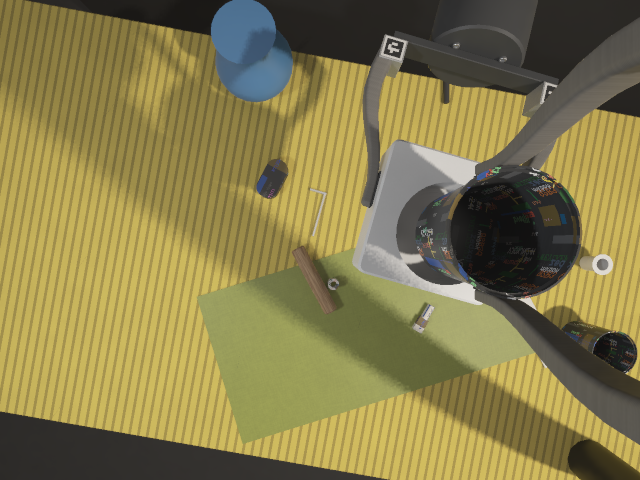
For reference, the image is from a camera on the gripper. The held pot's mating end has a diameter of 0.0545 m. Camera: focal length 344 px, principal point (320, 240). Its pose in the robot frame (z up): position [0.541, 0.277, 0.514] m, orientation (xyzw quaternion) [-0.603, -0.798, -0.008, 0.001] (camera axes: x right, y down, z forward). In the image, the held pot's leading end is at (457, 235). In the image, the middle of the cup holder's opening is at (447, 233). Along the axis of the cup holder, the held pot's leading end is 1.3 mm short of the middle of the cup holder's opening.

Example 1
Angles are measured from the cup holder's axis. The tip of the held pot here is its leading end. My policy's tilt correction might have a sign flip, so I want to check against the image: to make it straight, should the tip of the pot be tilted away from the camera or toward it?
The tip should be tilted toward the camera.

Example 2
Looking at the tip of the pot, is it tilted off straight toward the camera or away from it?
Away

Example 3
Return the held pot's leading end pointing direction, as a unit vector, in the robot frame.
[0.01, 0.04, -1.00]

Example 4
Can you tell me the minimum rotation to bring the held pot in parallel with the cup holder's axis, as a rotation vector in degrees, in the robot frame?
[-2, 1, 0]

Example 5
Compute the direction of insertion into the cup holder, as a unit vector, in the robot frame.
[0.00, 0.00, -1.00]

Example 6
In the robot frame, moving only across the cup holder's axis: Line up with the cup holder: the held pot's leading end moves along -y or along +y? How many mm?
6 mm -y

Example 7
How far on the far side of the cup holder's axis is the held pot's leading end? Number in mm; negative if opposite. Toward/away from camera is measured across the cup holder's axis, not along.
6

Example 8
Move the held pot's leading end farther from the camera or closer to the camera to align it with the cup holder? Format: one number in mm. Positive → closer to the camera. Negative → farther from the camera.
6

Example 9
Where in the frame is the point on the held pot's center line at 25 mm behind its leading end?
(474, 234)

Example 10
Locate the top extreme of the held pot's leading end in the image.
(457, 193)

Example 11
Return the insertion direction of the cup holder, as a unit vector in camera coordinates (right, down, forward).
[-0.02, -0.01, 1.00]

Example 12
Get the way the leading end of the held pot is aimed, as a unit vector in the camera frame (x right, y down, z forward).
[0.02, 0.01, 1.00]

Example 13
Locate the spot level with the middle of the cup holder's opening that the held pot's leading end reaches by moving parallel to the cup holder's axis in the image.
(456, 235)
